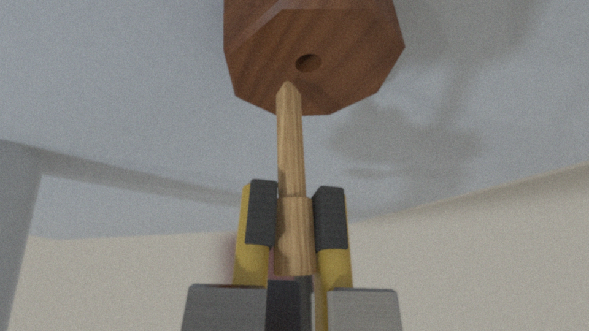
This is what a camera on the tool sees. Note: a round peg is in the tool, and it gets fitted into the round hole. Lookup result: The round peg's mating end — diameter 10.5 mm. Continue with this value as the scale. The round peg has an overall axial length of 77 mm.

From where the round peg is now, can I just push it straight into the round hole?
No. Swing the round peg's tail end 3 degrees to the right, pivoting on its tip. Move the round peg 9.8 mm to the right and 3.5 mm nearer to the camera. Then push it straight in.
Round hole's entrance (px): [308, 63]
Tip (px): [287, 83]
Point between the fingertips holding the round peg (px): [293, 193]
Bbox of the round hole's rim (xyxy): [295, 53, 321, 72]
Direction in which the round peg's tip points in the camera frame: [-0.04, -0.94, 0.33]
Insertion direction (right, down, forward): [-0.09, -0.94, 0.33]
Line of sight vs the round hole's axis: 51 degrees
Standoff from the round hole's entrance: 6.4 mm
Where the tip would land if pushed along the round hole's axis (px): [286, 71]
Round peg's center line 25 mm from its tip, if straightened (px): [292, 135]
